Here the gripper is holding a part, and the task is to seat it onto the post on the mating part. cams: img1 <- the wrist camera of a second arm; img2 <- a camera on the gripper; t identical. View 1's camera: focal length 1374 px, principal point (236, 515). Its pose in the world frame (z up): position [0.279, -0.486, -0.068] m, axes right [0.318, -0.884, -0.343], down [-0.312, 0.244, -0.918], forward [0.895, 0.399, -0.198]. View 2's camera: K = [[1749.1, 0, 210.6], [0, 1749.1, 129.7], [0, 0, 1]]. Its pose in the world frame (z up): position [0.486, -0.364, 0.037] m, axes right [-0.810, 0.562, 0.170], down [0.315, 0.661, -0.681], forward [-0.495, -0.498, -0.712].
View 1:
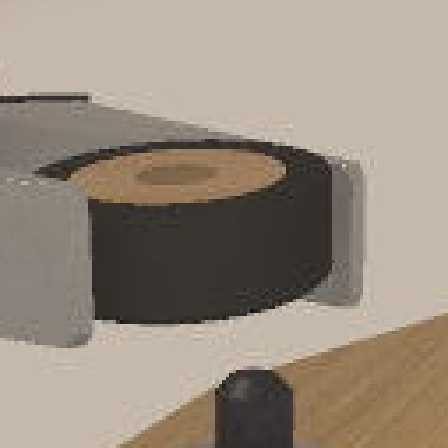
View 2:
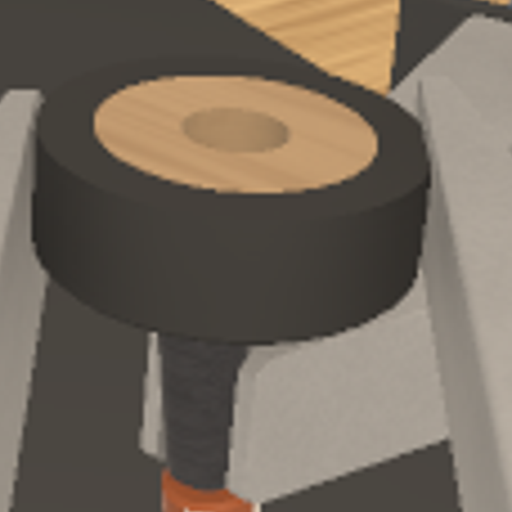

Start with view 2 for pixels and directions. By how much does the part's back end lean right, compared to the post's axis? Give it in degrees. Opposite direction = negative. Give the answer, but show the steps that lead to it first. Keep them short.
Leading end at (224, 249)
10 mm back along its center line: (234, 138)
If it were straight, that would be at (220, 144)
The difference has a component of 15.1 px right
At about 12.58 px/mm, that's 15.1 / 12.58 = 1.2 mm
Its back end leans asin(1.2 / 10) = 7° that way, so its leading end points left
So: +7

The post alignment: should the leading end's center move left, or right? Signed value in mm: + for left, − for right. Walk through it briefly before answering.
Leading end at (224, 249), post at (200, 279)
Gap along the axis ≈ 9.2 mm
Pushed straight on, it lands at (228, 340)
Its miss has a component of 25.4 px right
Scale that way ≈ 11.5 px/mm
Offset = 25.4 / 11.5 = 2.2 mm
So: +2.2

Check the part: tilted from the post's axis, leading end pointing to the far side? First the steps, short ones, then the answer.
If it were straight, the part would be seen about 57° from end-on
It's seen about 62° from end-on
Its back end leans 62 - 57 = 5° to the far side, so its leading end points to the near side
So: No

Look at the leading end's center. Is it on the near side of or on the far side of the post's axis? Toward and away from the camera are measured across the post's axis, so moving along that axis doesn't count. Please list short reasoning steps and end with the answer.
View 2: leading end at (224, 249), post at (200, 279)
View 1: leading end at (183, 276), post at (254, 373)
Let g be the gap along the axis, d the offset away from view 2's camera, and s the offset to the right in view 2
s ≈ 2.2 mm
In view 2 it looks 2.3 mm out along the axis: 0.83 g + 0.56 d = 2.3
In view 1 it looks 10.3 mm out along the axis: 0.97 g - 0.18 d - 0.14 s = 10.3
Solving: g = 9.2 mm, d = -9.5 mm
So: Near side
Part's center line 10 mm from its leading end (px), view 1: (177, 182)
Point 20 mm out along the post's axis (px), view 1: (253, 176)
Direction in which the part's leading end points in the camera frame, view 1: [0.05, 0.89, 0.46]
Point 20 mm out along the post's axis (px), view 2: (190, 81)
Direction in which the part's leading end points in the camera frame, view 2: [-0.08, 0.91, 0.40]
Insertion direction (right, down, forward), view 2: [0.04, 0.87, 0.49]
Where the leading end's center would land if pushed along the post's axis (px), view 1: (185, 361)

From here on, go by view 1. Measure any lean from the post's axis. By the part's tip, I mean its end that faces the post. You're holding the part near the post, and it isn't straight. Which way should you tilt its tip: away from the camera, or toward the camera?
toward

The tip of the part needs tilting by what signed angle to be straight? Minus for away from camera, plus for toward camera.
+8°
